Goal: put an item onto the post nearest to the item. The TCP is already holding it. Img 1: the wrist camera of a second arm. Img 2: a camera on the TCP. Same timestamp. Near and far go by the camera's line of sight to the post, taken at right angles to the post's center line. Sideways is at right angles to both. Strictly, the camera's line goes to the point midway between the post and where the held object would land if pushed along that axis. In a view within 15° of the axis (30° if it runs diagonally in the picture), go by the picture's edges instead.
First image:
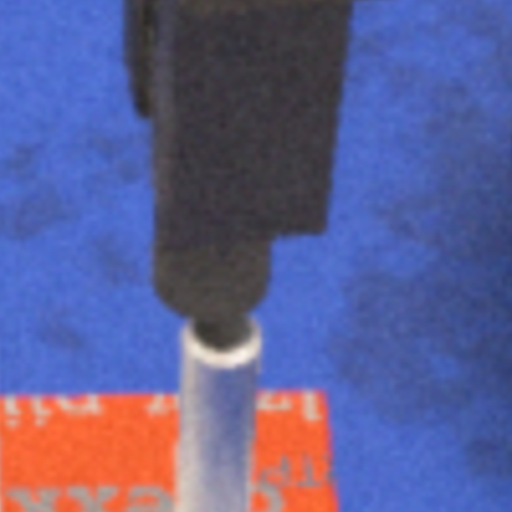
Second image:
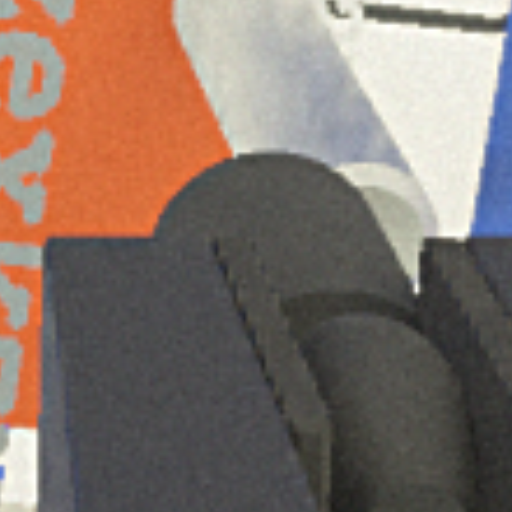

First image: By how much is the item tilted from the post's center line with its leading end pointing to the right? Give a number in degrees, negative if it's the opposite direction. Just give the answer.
0

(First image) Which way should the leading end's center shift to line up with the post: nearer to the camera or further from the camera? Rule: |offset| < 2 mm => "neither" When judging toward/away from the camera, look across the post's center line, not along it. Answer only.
Nearer

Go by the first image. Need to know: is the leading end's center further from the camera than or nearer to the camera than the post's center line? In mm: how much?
5.6 mm further
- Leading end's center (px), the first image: [210, 281]
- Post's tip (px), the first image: [222, 329]
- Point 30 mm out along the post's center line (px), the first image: [234, 133]
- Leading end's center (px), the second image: [264, 262]
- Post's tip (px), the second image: [363, 244]
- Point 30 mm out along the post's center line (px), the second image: [471, 449]
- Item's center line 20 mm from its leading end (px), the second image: [323, 395]
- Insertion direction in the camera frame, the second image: [0.00, -0.26, 0.97]
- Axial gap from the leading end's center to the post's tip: 1.8 mm
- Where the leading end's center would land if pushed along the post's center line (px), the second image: [259, 251]
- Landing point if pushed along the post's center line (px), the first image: [209, 292]
